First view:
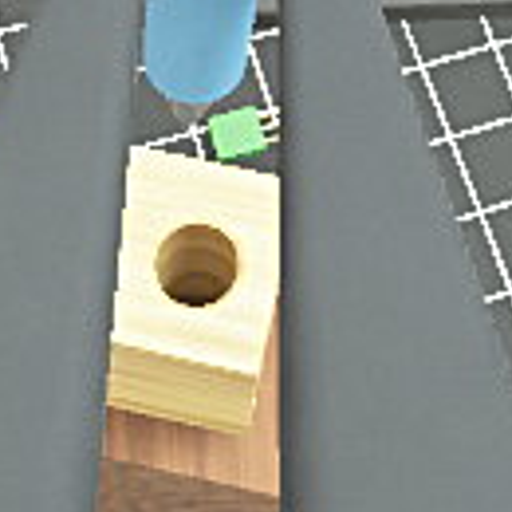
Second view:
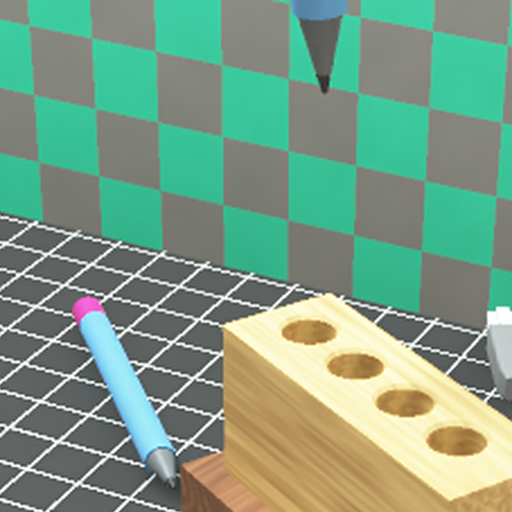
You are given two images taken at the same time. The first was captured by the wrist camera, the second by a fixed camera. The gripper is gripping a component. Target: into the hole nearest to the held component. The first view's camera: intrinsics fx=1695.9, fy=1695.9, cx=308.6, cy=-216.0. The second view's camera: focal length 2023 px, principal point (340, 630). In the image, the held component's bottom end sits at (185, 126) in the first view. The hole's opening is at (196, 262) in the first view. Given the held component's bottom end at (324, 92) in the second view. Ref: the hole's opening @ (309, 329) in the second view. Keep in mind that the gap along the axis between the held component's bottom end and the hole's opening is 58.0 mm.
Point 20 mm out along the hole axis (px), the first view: (198, 218)
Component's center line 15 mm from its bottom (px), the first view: (192, 70)
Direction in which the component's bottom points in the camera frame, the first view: [-0.11, 0.60, 0.79]
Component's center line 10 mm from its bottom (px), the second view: (322, 48)
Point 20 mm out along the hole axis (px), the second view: (310, 251)
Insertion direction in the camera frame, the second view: [-0.02, 0.80, 0.60]
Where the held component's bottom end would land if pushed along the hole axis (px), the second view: (320, 330)
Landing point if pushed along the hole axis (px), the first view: (182, 272)
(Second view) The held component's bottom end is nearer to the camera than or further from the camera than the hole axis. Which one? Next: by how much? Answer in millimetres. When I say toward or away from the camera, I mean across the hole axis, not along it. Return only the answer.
Nearer, 0.3 mm
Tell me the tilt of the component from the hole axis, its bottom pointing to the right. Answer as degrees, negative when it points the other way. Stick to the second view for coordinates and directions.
4
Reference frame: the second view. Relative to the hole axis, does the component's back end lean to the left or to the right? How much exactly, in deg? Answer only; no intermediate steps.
Left, 4°
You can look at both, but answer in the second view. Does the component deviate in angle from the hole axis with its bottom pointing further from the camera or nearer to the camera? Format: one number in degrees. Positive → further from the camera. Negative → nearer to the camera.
1
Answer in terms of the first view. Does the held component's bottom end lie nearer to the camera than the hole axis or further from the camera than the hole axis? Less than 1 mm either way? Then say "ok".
Nearer
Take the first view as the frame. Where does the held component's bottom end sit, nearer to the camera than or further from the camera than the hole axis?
Nearer
